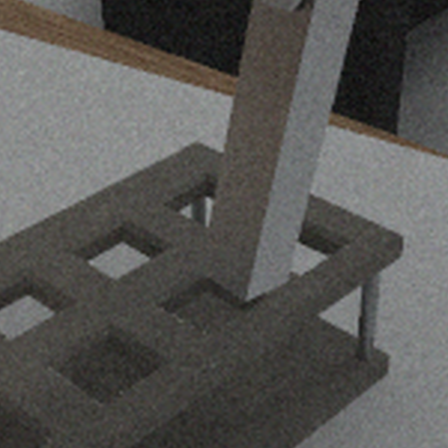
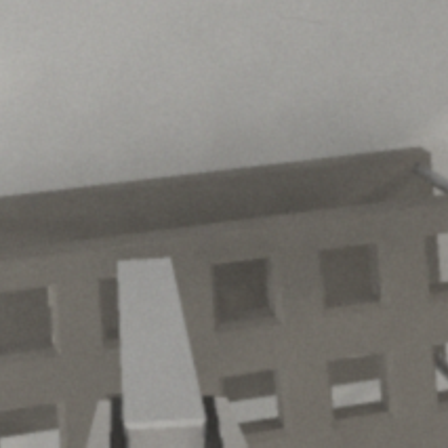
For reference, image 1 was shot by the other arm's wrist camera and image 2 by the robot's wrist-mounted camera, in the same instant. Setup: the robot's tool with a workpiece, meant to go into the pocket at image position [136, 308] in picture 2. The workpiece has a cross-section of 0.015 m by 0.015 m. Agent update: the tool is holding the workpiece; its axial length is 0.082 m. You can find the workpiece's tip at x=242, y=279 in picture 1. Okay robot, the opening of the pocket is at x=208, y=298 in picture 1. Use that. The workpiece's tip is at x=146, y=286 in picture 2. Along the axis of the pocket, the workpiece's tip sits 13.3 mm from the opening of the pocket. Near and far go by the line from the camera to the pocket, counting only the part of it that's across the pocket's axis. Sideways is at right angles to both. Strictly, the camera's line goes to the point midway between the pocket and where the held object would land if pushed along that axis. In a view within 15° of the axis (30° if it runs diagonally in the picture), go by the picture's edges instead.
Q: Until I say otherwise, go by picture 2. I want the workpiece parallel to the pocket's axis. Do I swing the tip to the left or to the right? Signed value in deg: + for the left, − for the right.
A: +7

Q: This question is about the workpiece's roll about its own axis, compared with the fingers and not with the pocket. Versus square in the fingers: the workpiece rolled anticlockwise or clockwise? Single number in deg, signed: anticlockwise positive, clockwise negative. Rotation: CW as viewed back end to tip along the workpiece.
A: +1

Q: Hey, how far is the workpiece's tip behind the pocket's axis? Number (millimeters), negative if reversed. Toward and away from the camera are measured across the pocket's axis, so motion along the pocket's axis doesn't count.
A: -12.0

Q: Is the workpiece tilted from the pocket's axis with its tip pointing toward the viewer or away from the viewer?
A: away

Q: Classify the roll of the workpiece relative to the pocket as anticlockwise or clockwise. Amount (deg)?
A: 0°
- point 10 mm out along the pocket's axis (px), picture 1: x=207, y=266
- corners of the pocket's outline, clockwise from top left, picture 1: x=157, y=299, x=207, y=269, x=258, y=297, x=208, y=330
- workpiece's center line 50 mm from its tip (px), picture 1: x=286, y=85
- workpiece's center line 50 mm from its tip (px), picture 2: x=157, y=376
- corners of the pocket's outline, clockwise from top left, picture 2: x=104, y=282, x=163, y=274, x=168, y=334, x=108, y=343
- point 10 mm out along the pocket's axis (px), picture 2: x=143, y=326
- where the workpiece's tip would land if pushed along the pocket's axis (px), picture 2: x=136, y=264
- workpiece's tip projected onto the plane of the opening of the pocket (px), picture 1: x=242, y=322

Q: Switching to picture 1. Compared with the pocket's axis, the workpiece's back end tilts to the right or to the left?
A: right

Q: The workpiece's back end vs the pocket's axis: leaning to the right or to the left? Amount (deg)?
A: right, 11°
